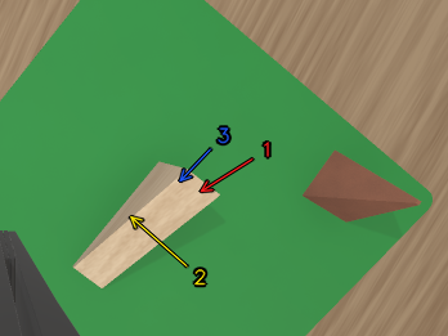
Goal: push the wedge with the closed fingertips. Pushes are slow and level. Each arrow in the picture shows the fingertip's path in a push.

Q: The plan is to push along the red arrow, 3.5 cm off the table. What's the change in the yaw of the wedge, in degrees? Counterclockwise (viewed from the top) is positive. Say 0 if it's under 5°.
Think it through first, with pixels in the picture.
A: The push goes from (252, 159) to (201, 191).
In the picture, it goes mostly left.
The center of mass is at (149, 214). Projected to the push's height, it's at (160, 221).
The push's line passes through the center of mass.
Pushing left, through the center of mass, slides it with almost no turn.
Answer: 0
